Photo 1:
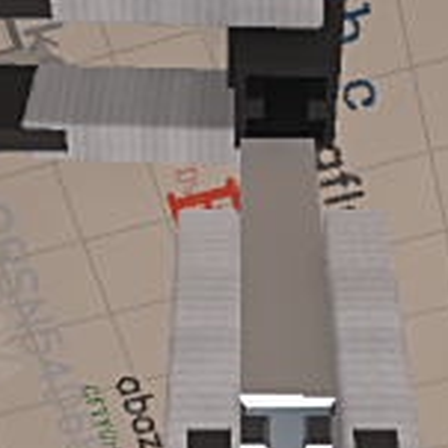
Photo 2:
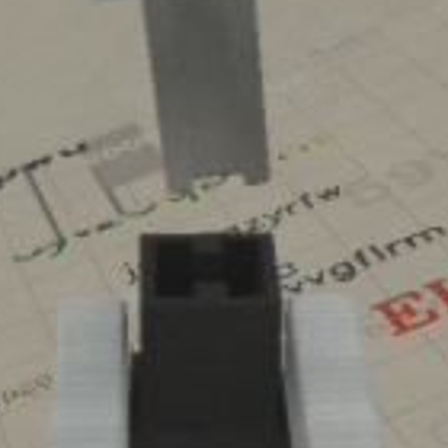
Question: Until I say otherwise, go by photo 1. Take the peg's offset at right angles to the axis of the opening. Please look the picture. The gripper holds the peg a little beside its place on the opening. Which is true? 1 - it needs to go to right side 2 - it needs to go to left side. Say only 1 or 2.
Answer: 1
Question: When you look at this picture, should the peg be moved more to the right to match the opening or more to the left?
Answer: right
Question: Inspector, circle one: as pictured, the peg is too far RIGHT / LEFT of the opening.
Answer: Left
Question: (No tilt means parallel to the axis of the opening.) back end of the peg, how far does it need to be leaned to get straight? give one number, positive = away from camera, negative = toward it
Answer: +6°
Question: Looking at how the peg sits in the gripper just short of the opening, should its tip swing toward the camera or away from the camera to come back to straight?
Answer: Its tip should swing 6° toward the camera.
